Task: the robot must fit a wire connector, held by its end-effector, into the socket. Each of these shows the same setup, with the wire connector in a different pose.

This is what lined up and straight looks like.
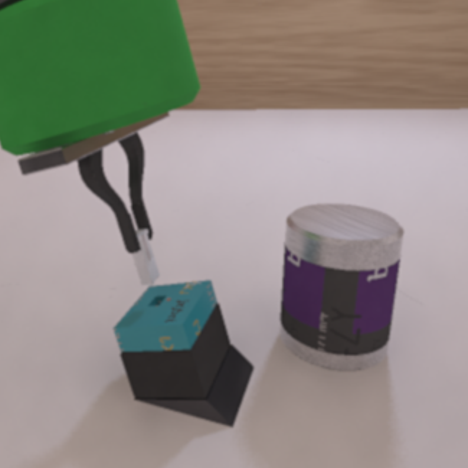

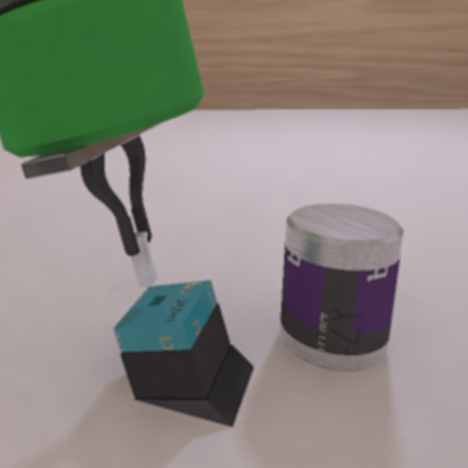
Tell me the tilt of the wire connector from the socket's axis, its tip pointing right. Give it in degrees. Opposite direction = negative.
-2
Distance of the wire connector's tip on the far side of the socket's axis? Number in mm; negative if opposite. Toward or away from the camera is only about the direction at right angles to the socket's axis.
+1.6
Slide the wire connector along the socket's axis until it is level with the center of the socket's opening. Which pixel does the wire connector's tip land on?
(154, 300)

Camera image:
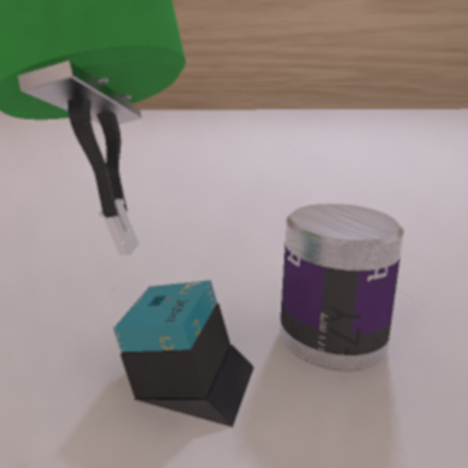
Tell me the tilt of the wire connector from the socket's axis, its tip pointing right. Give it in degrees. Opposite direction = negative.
+5
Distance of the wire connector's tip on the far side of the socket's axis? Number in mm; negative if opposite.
-0.8
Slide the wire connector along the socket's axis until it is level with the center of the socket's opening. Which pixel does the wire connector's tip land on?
(147, 304)

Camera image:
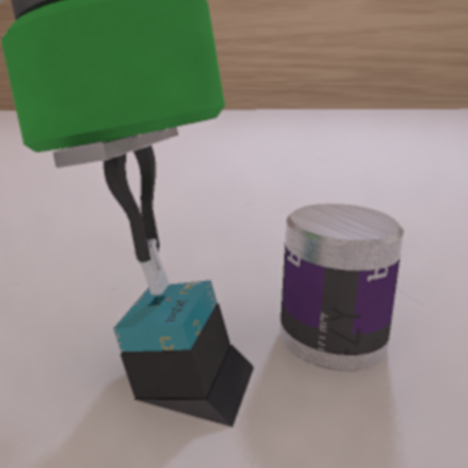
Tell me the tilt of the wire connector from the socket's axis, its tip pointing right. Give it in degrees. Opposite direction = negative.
+2
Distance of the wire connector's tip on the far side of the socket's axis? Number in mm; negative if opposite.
+0.4
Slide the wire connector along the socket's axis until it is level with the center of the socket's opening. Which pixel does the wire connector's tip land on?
(163, 298)

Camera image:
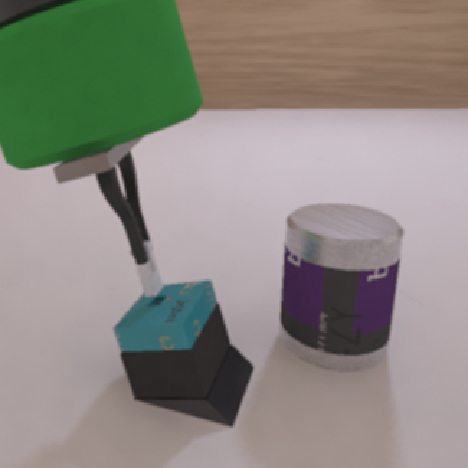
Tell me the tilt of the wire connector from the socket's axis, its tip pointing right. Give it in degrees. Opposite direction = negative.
0
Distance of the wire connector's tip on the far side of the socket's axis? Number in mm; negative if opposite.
-0.1
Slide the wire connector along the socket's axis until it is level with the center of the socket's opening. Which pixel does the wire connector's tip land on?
(157, 300)

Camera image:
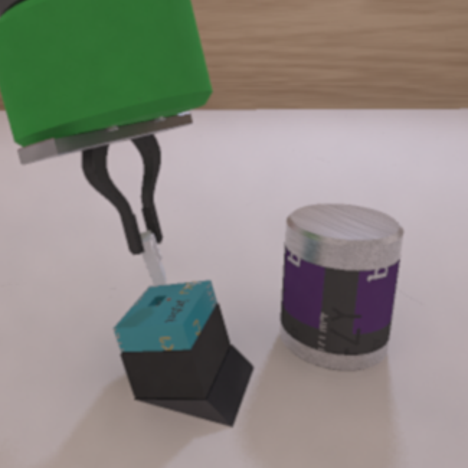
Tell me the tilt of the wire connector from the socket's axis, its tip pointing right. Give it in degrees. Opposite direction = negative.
+4
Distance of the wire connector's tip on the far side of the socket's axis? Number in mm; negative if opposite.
+0.4
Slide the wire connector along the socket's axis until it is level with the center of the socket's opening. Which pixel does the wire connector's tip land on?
(165, 297)

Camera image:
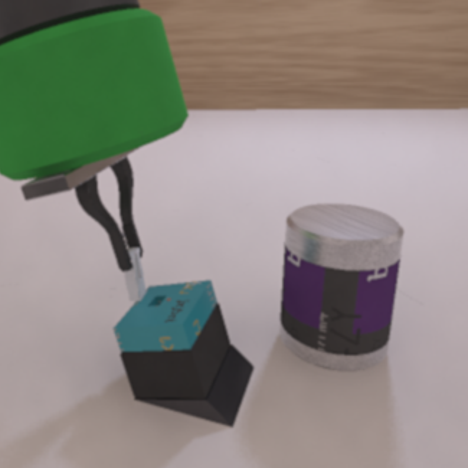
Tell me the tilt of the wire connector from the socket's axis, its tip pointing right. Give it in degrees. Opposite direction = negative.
-6
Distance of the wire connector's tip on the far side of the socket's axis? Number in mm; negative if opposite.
+10.2
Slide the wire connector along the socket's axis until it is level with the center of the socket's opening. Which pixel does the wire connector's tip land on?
(138, 297)

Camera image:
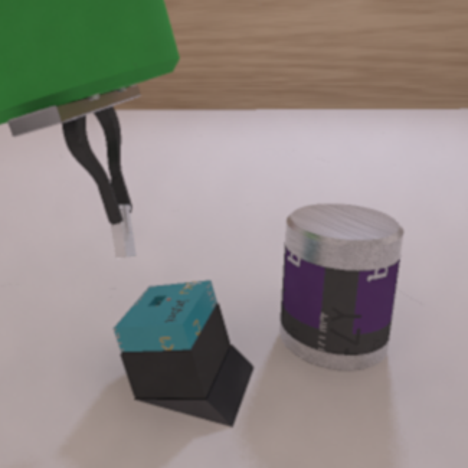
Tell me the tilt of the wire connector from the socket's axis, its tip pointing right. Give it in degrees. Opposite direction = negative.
-9
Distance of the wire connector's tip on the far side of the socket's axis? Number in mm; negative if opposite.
-2.6
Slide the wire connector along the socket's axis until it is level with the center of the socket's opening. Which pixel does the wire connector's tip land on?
(142, 308)
